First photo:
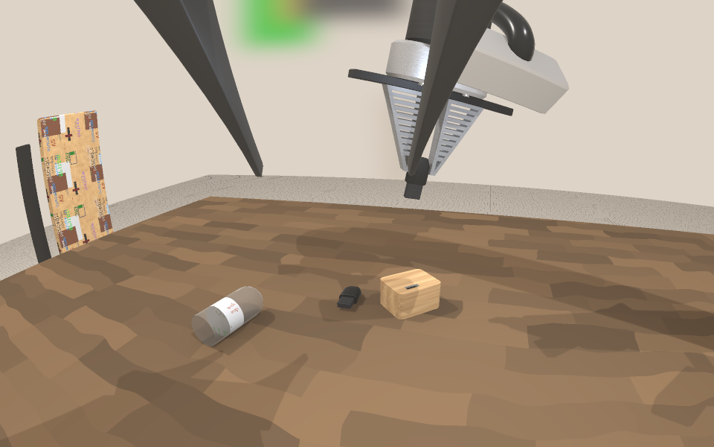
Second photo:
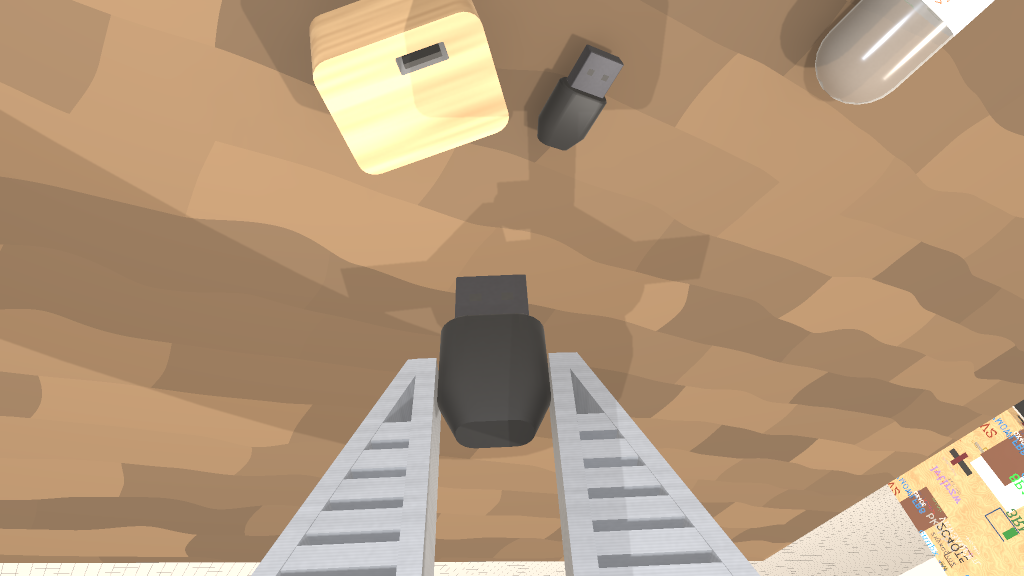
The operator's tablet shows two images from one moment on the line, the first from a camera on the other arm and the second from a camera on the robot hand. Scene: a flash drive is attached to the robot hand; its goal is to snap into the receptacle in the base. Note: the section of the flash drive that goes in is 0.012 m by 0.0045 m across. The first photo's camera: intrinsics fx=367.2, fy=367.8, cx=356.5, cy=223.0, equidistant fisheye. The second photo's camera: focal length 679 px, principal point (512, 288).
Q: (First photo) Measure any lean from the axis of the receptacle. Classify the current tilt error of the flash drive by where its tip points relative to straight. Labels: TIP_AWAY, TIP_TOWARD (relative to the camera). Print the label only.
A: TIP_AWAY

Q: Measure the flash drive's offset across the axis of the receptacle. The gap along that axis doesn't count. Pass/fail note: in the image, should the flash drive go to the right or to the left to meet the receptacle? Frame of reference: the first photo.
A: To the right

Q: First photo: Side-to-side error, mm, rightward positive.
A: -2.1 mm

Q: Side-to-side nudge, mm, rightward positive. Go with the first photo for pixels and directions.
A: 2.1 mm

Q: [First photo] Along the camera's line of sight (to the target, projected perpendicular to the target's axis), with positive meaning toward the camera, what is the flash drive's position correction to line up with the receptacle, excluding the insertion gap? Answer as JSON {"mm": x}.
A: {"mm": 2.6}

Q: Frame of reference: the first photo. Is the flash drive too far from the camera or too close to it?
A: Too far from the camera, by 2.6 mm.

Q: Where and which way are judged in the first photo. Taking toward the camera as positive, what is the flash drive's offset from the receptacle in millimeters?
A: -2.6 mm

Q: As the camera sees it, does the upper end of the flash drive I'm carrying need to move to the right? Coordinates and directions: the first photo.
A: No

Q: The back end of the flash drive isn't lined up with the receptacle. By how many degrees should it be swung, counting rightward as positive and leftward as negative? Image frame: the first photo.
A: -13°

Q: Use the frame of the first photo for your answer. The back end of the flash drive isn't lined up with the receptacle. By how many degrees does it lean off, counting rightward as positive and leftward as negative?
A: +13°
